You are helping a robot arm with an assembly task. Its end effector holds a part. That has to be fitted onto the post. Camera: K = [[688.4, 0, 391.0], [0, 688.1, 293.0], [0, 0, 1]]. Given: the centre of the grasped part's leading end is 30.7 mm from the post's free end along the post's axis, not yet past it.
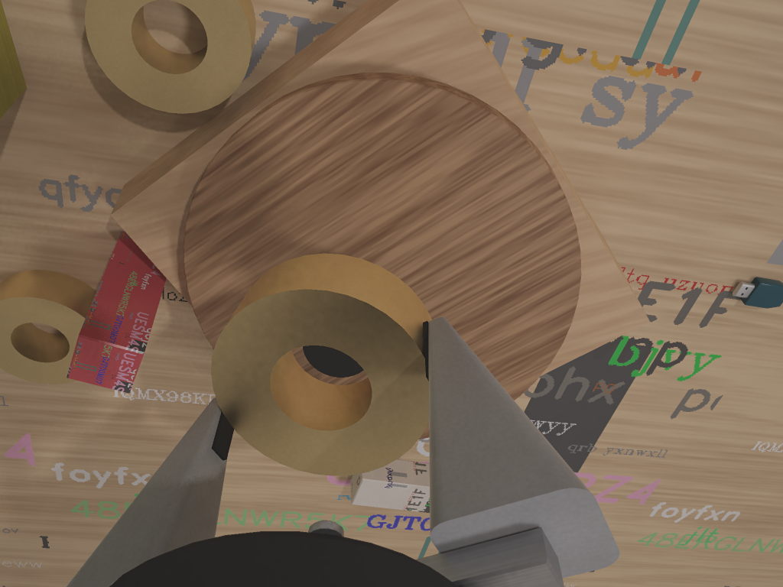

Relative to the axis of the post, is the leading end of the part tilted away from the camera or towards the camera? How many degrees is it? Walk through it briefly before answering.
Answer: If it were straight, the part would be seen about 32° from end-on
It's seen about 34° from end-on
Its tail end leans 34 - 32 = 2° away from the camera, so its leading end points towards the camera
=> towards, 2°
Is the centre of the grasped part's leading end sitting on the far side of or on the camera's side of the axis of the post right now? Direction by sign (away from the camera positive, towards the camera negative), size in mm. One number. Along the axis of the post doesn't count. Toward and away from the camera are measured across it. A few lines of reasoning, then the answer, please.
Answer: Leading end at (336, 346), post at (338, 347)
Gap along the axis ≈ 30.7 mm
Pushed straight on, it lands at (352, 291)
Its miss has a component of 57.8 px towards the camera
Scale that way ≈ 2.93 px/mm
Offset = 57.8 / 2.93 = 19.7 mm
=> -19.7
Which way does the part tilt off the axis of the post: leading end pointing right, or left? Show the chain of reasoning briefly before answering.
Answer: Leading end at (336, 346)
10 mm back along its center line: (328, 368)
If it were straight, that would be at (330, 368)
The difference has a component of 1.7 px left
At about 4.24 px/mm, that's 1.7 / 4.24 = 0.4 mm
Its tail end leans asin(0.4 / 10) = 2° that way, so its leading end points right
=> right
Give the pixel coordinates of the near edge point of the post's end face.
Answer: (346, 317)
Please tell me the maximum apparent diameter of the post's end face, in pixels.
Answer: 72 px
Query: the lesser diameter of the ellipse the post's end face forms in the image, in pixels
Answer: 61 px
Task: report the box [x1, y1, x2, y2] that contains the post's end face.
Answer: [302, 315, 374, 377]
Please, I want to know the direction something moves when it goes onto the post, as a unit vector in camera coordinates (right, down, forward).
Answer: [0.08, -0.45, 0.89]
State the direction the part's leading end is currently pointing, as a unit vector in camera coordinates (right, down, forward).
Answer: [0.12, -0.46, 0.88]
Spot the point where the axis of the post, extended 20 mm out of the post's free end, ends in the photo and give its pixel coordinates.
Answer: (327, 384)
